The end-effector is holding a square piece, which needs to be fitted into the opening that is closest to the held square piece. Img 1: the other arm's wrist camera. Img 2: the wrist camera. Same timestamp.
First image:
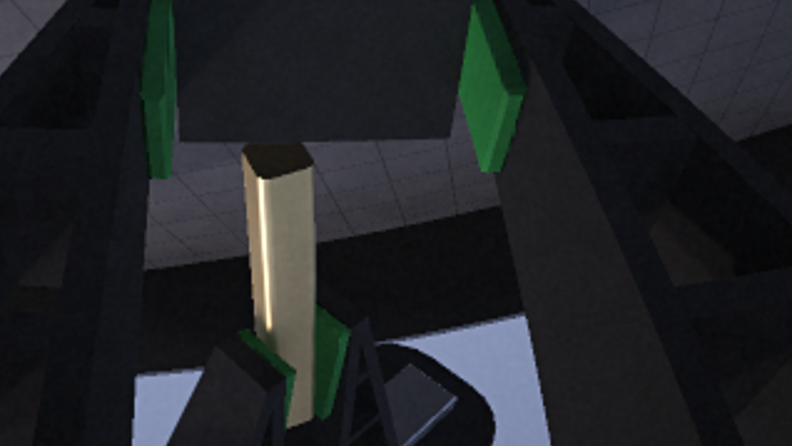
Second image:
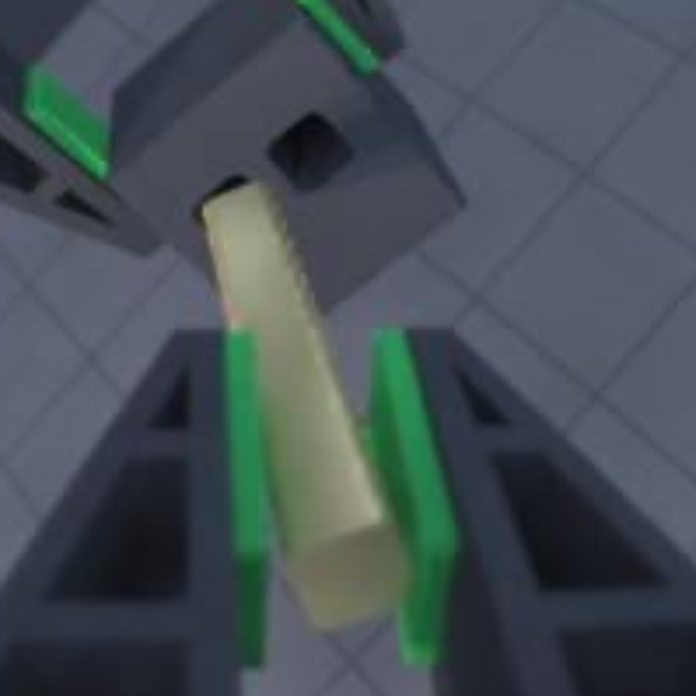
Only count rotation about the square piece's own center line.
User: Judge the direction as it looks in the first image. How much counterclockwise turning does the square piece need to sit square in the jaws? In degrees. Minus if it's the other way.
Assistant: 22.3
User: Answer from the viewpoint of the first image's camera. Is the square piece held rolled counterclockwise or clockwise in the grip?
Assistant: clockwise
